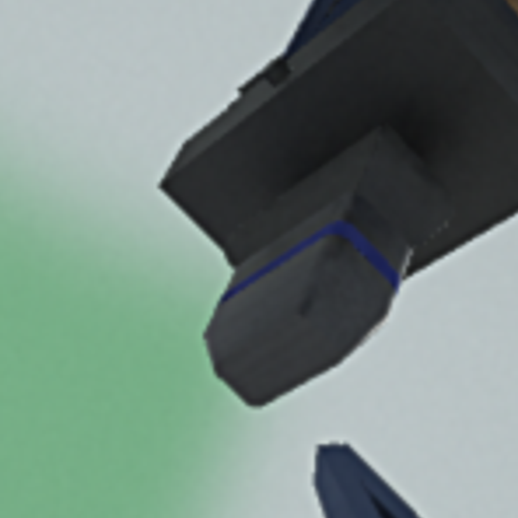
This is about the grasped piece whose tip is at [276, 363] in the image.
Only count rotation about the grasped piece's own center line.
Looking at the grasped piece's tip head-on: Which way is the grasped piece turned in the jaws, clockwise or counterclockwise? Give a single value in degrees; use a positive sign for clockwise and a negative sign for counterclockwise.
11

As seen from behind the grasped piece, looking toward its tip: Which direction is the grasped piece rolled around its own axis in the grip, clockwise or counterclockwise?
counterclockwise
